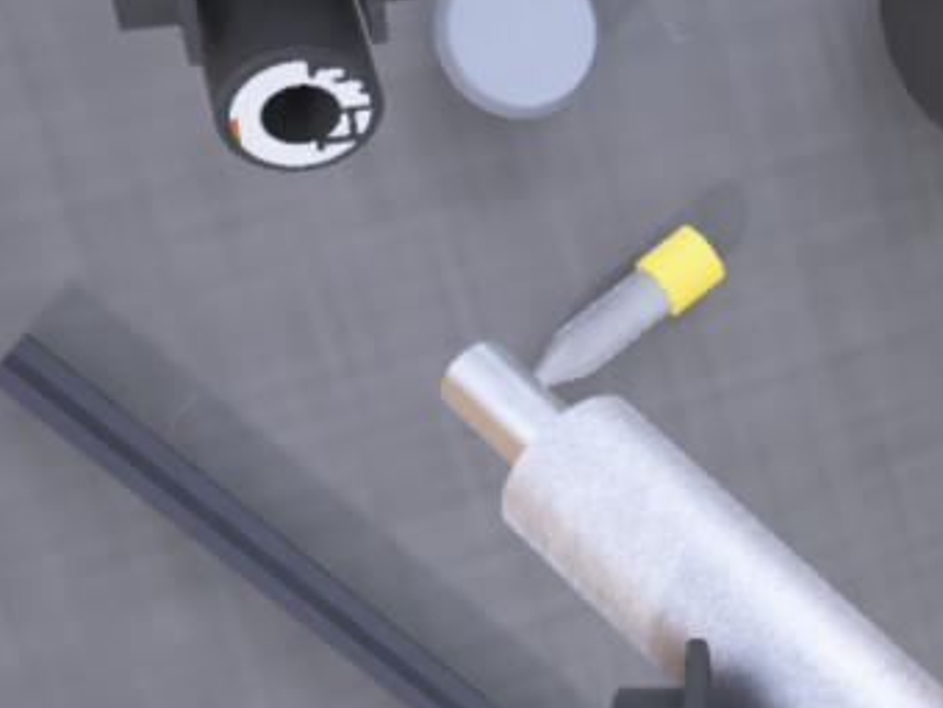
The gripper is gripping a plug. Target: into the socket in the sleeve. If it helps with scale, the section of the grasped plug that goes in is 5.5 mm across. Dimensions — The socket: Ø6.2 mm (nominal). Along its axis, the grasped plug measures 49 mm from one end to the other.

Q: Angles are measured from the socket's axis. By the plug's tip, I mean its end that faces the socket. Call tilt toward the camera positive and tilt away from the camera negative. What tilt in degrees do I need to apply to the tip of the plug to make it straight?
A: -2°
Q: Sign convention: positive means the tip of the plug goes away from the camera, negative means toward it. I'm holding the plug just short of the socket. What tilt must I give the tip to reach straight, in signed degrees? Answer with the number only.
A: 2
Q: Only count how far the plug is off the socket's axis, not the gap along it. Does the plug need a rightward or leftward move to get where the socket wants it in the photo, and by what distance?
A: Leftward, 6.4 mm
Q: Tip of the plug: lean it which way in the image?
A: Right
